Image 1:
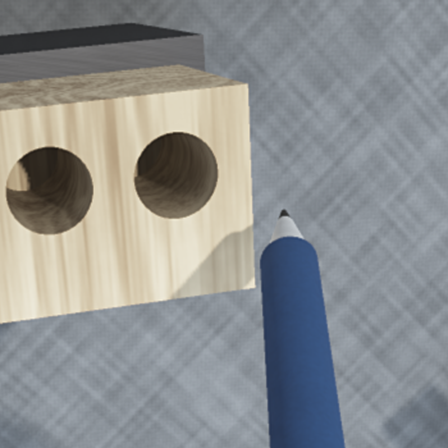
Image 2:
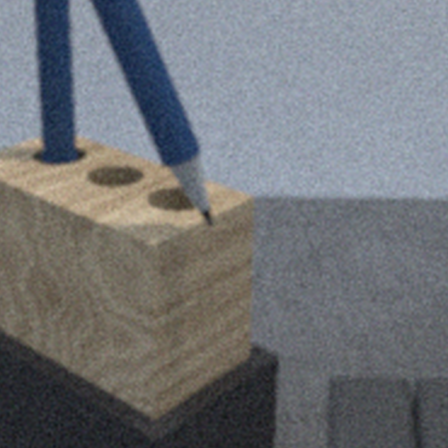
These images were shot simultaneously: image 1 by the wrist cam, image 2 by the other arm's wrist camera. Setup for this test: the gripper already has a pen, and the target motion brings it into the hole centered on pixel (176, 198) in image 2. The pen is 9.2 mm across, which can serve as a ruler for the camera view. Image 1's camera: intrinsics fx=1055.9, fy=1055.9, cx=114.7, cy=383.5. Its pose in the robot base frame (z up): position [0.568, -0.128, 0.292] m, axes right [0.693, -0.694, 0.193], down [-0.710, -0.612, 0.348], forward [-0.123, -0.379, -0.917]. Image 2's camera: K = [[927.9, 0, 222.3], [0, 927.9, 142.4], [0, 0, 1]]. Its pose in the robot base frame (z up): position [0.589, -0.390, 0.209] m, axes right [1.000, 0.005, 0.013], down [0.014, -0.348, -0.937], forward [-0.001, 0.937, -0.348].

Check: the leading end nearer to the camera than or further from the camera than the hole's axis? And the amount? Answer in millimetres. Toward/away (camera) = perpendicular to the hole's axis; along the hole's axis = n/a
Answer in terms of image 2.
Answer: Nearer, 18 mm
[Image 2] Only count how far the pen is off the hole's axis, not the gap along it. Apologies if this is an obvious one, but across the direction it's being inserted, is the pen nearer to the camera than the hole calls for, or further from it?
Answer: nearer
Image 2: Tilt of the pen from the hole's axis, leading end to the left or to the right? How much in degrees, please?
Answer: Right, 22 degrees
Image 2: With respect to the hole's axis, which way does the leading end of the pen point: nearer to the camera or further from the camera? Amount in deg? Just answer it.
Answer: Nearer, 1 degree
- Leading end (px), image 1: x=283, y=211
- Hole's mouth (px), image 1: x=176, y=176
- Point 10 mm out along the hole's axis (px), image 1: x=191, y=186
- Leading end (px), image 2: x=211, y=225
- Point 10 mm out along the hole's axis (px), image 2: x=176, y=160
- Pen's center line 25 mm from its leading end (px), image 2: x=169, y=127
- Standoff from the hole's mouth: 2 mm
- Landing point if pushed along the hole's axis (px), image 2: x=211, y=231
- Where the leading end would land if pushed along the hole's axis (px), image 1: x=280, y=209
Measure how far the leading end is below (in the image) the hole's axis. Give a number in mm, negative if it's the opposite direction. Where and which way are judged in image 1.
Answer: 7
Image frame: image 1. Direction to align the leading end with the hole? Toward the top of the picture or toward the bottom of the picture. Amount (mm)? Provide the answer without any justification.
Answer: Up, 7 mm
